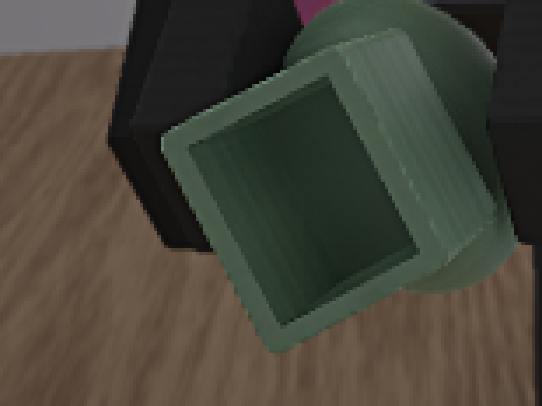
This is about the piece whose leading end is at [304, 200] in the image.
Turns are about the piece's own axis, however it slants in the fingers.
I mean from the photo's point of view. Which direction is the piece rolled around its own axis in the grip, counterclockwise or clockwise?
counterclockwise
